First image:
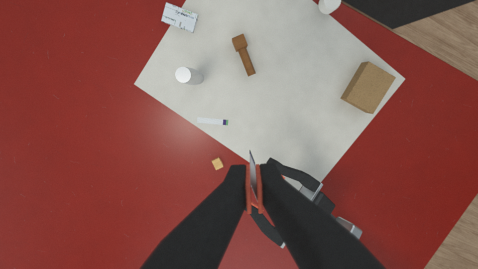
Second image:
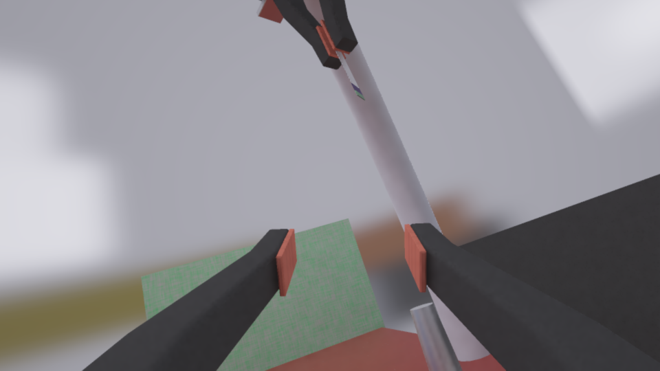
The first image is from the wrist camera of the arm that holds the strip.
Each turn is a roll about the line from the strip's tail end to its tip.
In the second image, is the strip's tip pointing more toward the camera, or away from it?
toward
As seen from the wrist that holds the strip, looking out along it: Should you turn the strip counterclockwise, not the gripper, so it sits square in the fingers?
no
